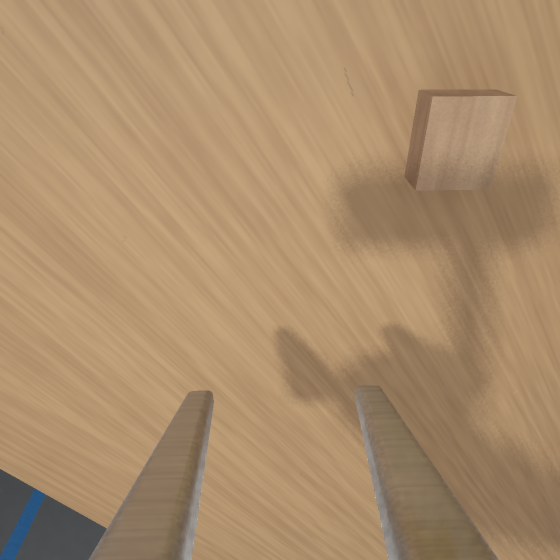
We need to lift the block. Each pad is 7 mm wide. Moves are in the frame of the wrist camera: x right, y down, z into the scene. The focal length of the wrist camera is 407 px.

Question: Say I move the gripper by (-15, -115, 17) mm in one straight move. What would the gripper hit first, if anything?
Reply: The table

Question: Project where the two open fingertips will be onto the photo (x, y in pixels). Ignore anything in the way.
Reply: (174, 27) and (298, 23)

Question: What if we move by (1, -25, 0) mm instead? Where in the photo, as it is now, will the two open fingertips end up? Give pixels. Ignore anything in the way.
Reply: (215, 310) and (357, 305)

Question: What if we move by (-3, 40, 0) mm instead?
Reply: (203, 539) and (345, 535)

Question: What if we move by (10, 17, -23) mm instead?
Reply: (242, 501) and (420, 496)

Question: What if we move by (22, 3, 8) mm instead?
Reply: (289, 400) and (422, 395)

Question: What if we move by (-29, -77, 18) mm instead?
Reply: (132, 143) and (255, 139)

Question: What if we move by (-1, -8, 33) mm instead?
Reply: (226, 349) and (336, 345)
